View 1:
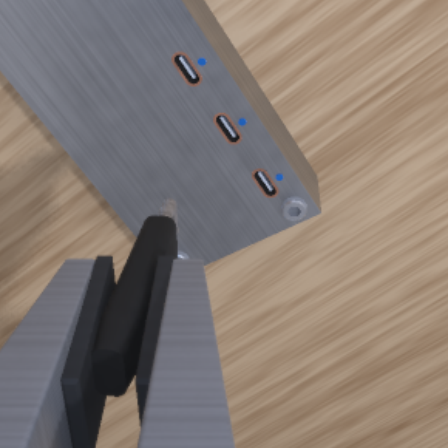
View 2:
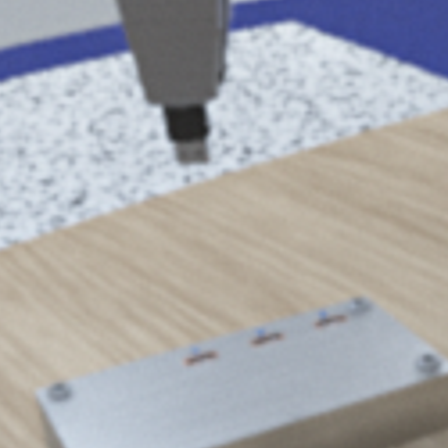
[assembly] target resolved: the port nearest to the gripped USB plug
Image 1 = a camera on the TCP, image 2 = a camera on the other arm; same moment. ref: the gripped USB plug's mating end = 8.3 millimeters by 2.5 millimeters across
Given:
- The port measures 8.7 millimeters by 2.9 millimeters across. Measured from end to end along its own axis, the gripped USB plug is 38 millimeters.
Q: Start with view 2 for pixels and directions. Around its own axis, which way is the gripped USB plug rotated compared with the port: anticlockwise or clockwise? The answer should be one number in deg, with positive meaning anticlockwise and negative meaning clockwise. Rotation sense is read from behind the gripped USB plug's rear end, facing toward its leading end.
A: -30

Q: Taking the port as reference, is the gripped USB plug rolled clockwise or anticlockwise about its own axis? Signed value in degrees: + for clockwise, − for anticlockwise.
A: 30

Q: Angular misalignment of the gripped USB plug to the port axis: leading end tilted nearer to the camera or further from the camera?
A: further

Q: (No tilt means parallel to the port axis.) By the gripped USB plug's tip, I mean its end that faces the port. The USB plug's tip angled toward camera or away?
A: away

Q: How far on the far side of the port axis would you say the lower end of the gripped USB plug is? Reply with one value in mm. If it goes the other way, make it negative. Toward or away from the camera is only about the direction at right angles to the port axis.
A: 1.1

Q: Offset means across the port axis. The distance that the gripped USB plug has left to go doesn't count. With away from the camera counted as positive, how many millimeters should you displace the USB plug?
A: -1.1 mm

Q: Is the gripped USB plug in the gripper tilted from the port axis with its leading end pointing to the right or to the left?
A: right

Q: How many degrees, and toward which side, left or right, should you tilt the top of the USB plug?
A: 4 degrees, right

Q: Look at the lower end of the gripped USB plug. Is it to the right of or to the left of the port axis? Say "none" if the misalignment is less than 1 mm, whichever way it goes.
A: right
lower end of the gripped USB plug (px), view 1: (171, 216)
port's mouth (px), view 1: (186, 69)
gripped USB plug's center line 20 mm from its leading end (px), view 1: (142, 288)
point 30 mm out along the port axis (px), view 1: (174, 132)
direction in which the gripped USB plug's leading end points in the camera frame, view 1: [0.11, -0.42, 0.90]
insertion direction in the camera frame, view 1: [0.00, -0.47, 0.88]
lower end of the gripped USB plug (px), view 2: (194, 163)
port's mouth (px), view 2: (201, 358)
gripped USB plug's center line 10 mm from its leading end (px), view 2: (187, 127)
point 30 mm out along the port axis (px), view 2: (189, 255)
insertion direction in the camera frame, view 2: [0.07, 0.82, 0.57]
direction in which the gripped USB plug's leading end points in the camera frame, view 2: [0.13, 0.75, 0.65]
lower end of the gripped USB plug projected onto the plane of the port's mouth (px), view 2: (214, 354)
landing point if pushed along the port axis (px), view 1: (194, 81)

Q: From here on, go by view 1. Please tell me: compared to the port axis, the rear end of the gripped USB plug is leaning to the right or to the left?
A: left

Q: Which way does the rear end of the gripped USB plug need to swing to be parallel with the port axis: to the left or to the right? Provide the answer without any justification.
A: right

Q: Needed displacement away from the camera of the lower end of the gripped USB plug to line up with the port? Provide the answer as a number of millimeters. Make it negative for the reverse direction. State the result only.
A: -2.9

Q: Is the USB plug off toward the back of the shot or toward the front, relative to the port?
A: Toward the back
